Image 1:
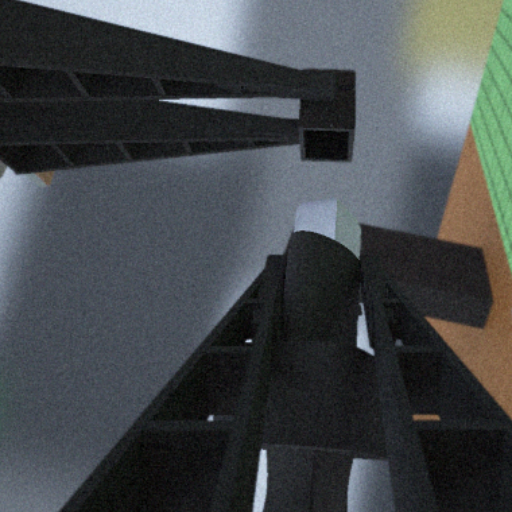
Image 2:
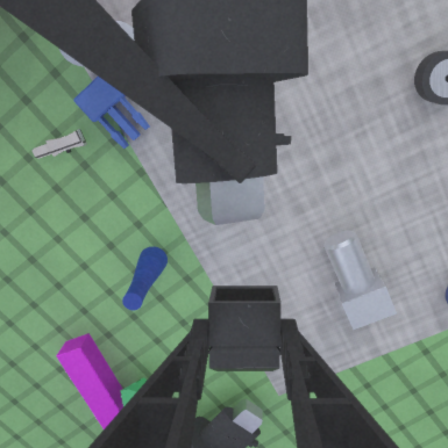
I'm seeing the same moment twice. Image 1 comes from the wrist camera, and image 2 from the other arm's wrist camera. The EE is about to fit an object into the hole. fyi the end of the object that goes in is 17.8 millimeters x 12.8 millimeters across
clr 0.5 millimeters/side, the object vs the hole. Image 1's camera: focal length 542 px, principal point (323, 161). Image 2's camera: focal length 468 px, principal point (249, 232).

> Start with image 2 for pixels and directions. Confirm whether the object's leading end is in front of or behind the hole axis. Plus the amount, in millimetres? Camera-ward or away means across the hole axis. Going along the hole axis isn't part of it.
2 mm behind
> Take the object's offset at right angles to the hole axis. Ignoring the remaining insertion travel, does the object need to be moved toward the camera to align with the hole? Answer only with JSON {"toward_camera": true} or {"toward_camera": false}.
{"toward_camera": true}
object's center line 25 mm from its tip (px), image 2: (226, 140)
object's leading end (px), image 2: (231, 219)
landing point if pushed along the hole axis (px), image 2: (231, 291)
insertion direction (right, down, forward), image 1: [0.04, -0.89, 0.45]
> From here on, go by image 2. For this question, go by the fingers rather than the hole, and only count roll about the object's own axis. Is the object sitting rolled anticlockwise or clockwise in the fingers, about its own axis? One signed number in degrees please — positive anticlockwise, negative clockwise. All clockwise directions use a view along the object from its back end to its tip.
25
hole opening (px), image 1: (326, 146)
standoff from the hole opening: 24 mm
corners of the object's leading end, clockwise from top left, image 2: (203, 219), (245, 213), (259, 218), (215, 225)
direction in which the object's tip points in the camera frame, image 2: [0.05, 0.97, 0.23]
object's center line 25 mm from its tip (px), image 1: (323, 294)
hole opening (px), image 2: (244, 293)
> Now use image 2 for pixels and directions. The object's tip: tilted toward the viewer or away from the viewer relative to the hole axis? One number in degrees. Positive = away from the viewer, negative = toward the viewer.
2
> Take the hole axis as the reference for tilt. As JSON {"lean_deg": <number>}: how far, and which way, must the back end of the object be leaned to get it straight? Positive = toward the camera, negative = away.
{"lean_deg": -2}
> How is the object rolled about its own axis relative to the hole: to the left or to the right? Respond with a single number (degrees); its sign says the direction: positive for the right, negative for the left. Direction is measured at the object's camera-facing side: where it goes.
26
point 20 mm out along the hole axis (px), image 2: (245, 234)
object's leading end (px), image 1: (330, 211)
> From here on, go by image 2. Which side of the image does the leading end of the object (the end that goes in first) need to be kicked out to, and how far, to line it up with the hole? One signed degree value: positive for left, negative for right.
3°
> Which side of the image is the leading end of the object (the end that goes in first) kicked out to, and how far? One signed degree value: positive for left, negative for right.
-3°
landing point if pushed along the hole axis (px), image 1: (332, 139)
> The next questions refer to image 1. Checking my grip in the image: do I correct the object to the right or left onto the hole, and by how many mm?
Left, 2 mm
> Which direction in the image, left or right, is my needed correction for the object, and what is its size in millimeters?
Left, 2 mm
